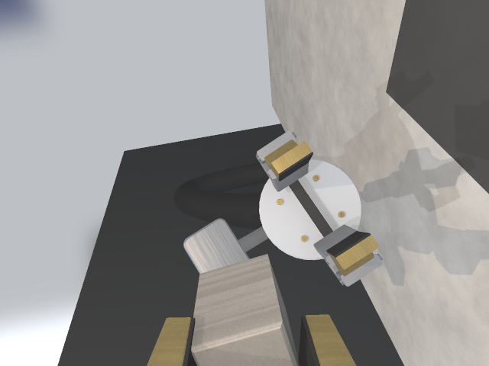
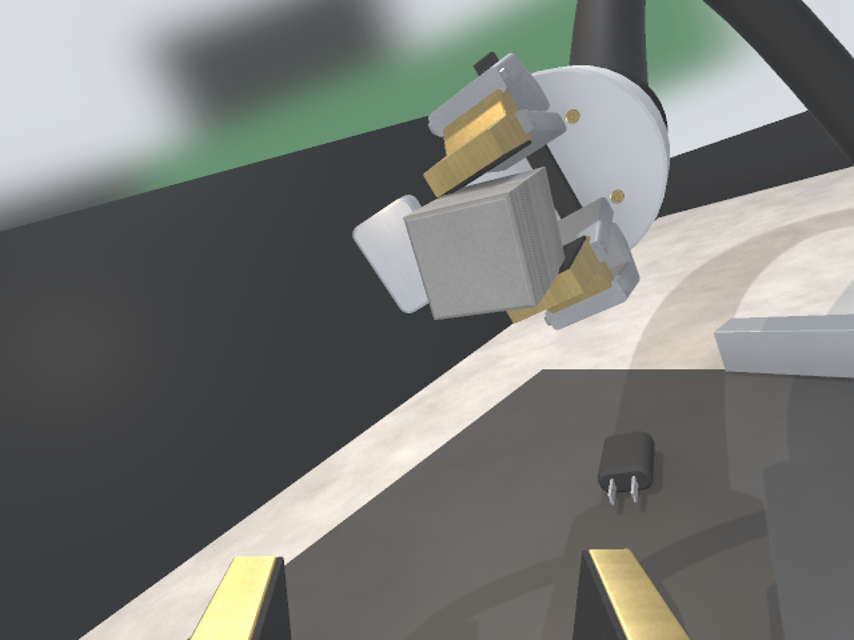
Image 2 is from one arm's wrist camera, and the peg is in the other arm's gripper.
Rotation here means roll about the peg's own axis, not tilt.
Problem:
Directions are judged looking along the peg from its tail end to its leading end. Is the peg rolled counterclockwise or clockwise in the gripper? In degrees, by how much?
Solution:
counterclockwise, 17 degrees

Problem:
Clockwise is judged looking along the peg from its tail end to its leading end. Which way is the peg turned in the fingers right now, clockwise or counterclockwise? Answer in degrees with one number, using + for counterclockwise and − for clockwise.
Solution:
17

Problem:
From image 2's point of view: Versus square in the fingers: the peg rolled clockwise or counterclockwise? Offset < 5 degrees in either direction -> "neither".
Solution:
clockwise
